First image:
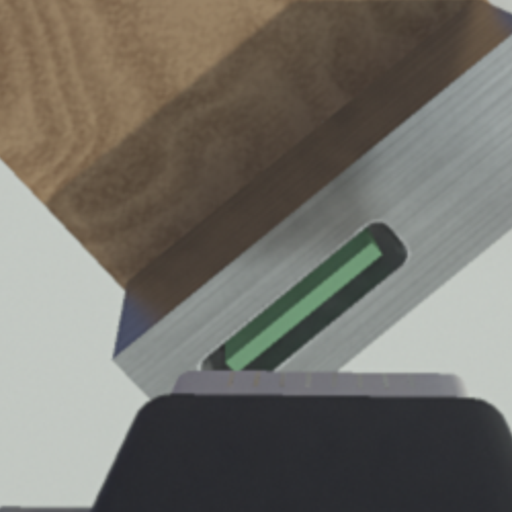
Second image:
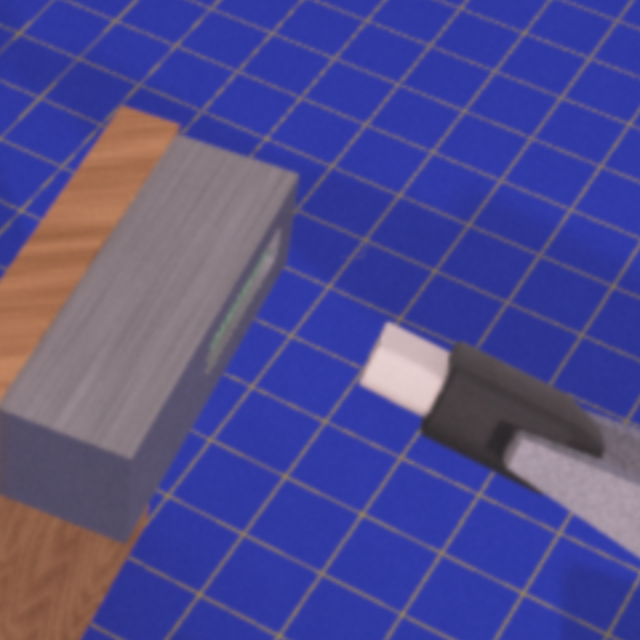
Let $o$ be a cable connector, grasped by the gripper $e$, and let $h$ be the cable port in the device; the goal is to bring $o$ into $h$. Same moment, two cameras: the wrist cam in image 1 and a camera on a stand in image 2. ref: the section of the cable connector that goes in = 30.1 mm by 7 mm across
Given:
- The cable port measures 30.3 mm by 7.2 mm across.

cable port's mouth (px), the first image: [304, 311]
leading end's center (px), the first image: [320, 404]
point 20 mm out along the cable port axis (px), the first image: [325, 401]
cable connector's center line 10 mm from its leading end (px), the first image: [320, 452]
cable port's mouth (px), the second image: [244, 300]
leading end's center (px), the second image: [373, 351]
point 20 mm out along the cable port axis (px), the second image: [361, 341]
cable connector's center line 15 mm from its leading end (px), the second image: [459, 395]
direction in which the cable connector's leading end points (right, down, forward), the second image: [-0.88, -0.45, 0.14]
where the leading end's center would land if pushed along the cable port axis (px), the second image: [243, 305]
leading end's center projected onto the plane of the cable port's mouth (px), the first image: [298, 303]
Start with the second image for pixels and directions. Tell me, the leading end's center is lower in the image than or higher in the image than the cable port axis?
lower
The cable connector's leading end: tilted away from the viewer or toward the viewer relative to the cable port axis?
toward
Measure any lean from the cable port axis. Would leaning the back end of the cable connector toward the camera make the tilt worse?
No
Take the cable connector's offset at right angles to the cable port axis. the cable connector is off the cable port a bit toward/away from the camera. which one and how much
away, 0.9 mm
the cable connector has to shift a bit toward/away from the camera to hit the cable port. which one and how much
toward, 0.9 mm
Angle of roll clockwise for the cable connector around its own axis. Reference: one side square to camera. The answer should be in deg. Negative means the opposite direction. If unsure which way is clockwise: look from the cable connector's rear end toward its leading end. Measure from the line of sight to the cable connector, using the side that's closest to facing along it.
-8.6
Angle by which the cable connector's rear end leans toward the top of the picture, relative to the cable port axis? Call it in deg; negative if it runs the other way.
-7.3
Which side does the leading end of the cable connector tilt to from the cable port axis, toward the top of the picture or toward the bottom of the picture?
up
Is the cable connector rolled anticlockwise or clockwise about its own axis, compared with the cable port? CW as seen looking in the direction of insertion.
clockwise
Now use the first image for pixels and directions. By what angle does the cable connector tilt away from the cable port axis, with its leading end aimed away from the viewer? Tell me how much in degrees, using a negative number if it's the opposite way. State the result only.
10.1
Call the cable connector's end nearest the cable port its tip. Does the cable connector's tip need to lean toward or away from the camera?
It needs to lean toward the camera.
